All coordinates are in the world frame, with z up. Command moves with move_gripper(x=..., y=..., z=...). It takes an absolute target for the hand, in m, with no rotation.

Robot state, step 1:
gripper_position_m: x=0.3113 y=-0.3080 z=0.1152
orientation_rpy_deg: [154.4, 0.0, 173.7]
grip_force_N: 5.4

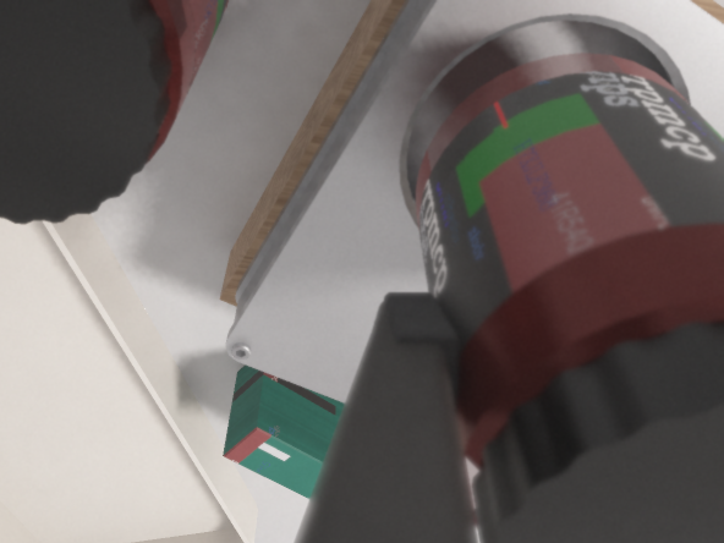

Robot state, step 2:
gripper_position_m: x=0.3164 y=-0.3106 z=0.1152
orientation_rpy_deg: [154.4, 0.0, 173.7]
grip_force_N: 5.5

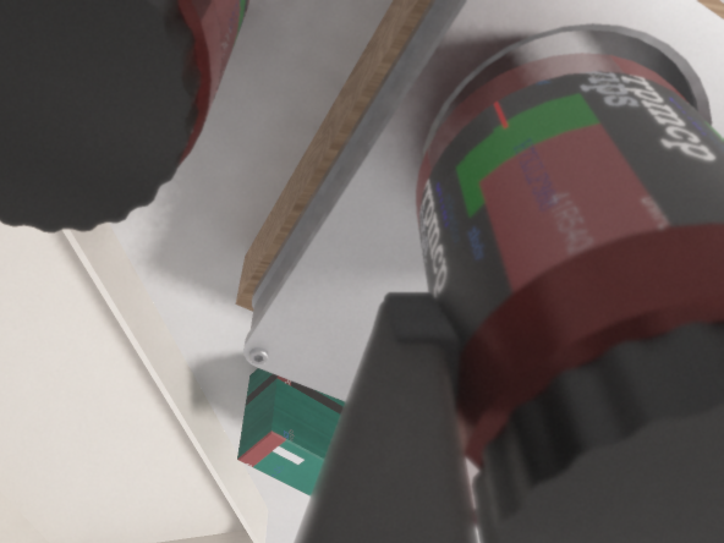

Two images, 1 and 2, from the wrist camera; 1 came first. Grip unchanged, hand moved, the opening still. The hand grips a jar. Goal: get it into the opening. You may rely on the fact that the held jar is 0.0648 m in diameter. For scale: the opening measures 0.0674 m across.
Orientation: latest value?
[154.4, 0.0, 173.7]
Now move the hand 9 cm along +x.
move_gripper(x=0.4064, y=-0.3106, z=0.1152)
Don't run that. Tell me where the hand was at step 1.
x=0.3113 y=-0.3080 z=0.1152
